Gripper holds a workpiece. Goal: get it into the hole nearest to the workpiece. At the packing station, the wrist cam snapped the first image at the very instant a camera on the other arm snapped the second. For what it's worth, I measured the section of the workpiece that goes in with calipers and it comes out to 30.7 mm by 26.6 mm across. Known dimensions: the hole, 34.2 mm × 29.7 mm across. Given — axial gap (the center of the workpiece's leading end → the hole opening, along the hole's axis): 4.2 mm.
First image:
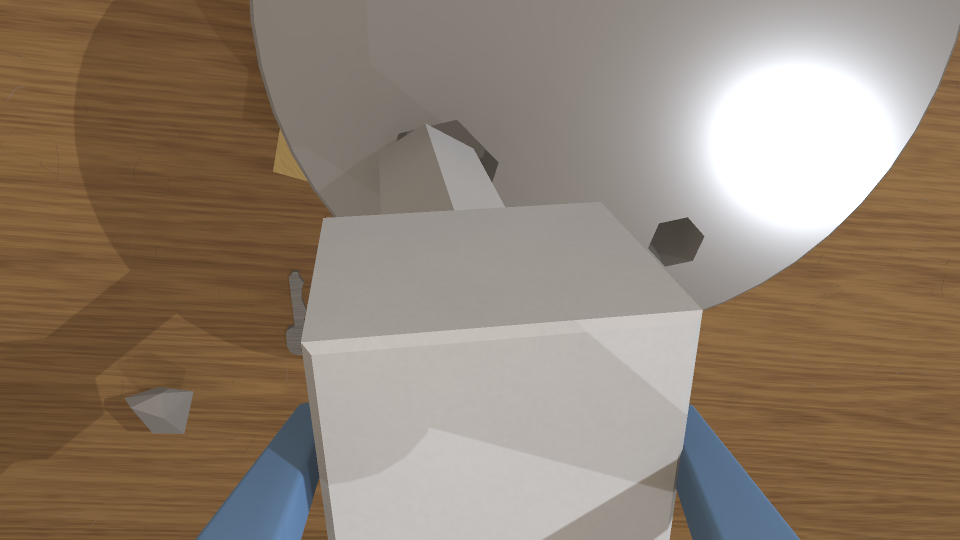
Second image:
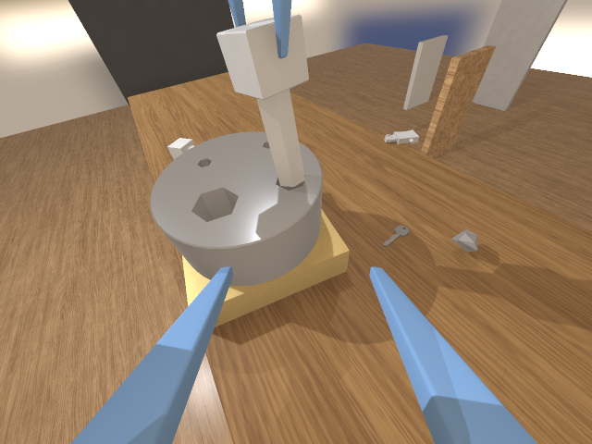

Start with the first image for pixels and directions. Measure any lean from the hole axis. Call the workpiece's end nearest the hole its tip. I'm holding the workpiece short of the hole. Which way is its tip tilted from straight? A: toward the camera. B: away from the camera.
B
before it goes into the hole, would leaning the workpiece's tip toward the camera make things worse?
no
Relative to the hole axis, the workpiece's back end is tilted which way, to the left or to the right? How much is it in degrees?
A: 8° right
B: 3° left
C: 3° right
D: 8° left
A
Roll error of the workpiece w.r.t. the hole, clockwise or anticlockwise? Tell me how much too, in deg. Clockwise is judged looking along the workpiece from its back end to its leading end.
17° anticlockwise
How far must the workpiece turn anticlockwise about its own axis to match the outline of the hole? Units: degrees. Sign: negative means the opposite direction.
-17
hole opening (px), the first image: x=441, y=175
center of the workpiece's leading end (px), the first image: x=427, y=177
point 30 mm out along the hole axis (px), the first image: x=433, y=213
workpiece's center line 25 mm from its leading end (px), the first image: x=435, y=206
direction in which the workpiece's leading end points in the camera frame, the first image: [-0.15, -0.41, 0.90]
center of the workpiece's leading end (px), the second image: x=291, y=178
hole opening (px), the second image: x=290, y=179
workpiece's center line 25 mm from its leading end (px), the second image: x=287, y=157
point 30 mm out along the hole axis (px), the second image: x=288, y=156
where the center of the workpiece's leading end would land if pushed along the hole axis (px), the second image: x=292, y=181
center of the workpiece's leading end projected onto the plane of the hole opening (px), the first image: x=428, y=172
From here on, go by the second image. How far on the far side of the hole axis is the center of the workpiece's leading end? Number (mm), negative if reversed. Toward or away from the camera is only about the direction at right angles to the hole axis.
-3.5
